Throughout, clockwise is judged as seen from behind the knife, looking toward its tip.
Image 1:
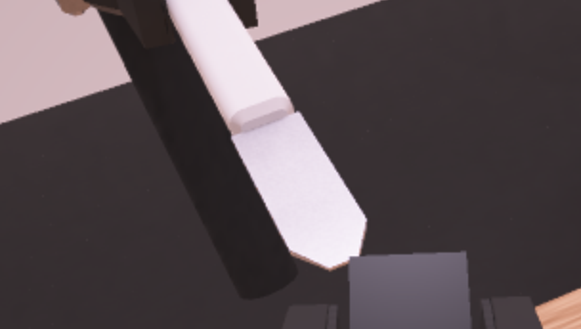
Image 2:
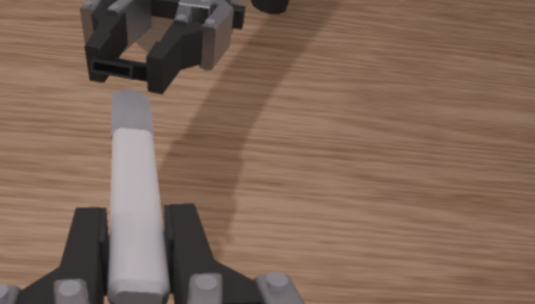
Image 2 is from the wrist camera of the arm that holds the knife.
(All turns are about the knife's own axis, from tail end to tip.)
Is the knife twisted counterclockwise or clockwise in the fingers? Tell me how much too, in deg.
Clockwise, 8 degrees
